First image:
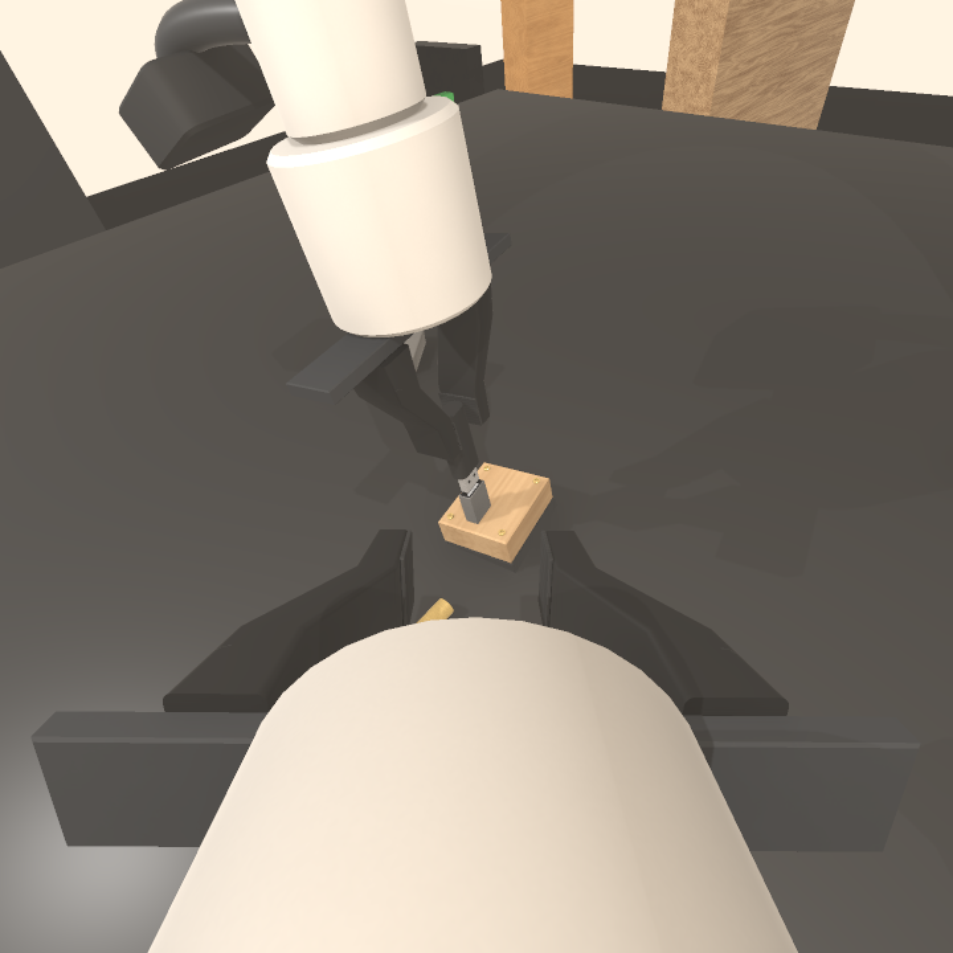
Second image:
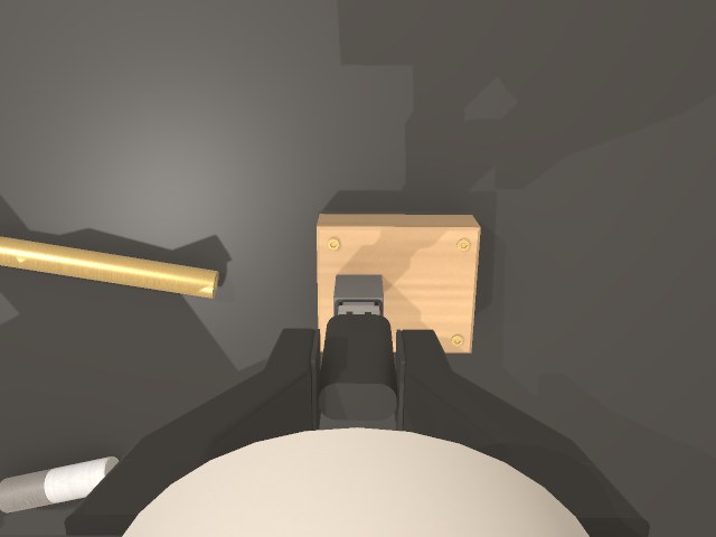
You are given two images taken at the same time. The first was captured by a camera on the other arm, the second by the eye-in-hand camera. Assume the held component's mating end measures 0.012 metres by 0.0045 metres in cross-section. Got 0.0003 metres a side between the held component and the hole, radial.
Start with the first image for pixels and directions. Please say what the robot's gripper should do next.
It's lined up and straight, so guide it straight in.
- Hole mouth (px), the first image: [471, 487]
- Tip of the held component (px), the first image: [470, 484]
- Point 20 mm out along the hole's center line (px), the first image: [463, 460]
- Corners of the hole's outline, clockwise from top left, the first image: [473, 478], [481, 481], [469, 496], [461, 494]
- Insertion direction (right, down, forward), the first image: [0.21, 0.72, 0.67]
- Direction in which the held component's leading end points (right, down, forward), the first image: [0.21, 0.71, 0.67]
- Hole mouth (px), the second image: [358, 309]
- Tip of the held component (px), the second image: [358, 312]
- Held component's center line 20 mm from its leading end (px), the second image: [358, 342]
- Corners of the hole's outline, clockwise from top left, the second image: [337, 301], [379, 302], [379, 317], [337, 317]
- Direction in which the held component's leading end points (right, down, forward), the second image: [0.01, -0.33, 0.94]
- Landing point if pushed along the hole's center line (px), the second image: [358, 309]
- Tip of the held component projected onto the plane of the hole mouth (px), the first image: [471, 487]
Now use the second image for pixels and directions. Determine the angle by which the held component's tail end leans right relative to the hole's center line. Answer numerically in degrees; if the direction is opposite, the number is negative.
-0.1
